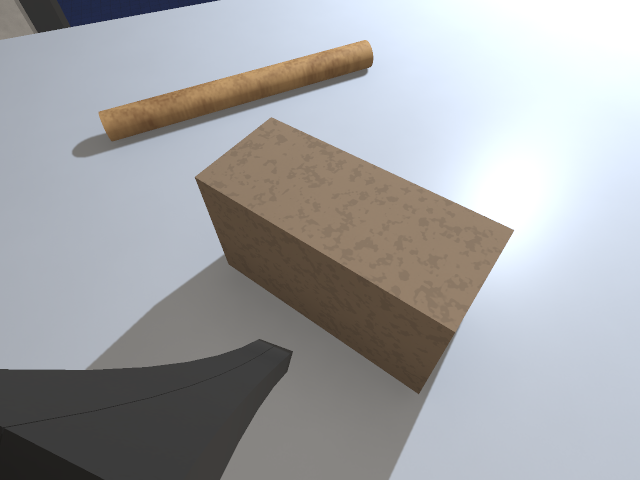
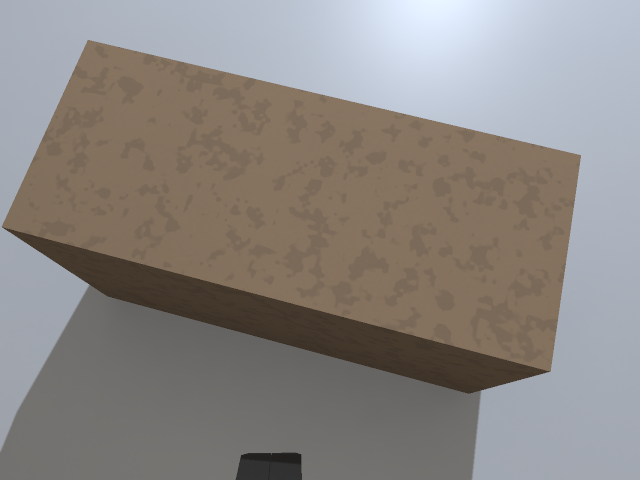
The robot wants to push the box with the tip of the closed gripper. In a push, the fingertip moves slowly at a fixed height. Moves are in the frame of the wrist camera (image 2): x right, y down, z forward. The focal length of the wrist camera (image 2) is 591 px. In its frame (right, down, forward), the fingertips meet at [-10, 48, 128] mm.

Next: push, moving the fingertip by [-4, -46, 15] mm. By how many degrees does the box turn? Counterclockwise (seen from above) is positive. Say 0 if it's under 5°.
-8
